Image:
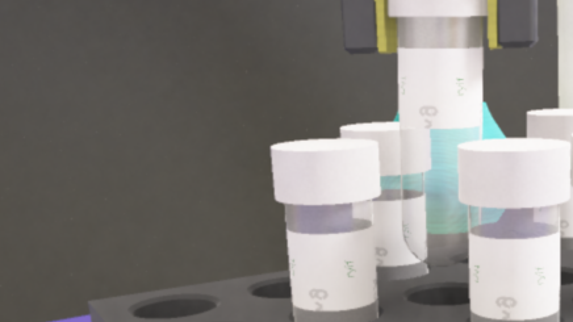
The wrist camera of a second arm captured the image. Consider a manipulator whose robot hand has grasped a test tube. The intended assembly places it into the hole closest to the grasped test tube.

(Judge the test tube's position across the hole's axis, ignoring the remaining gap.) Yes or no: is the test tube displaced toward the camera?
No
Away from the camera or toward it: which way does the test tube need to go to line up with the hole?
toward
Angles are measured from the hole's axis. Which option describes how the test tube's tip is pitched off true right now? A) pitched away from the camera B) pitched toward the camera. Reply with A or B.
A
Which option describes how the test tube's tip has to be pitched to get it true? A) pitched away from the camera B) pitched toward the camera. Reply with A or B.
B
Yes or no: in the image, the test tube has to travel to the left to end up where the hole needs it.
No
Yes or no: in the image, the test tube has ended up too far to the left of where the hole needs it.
Yes
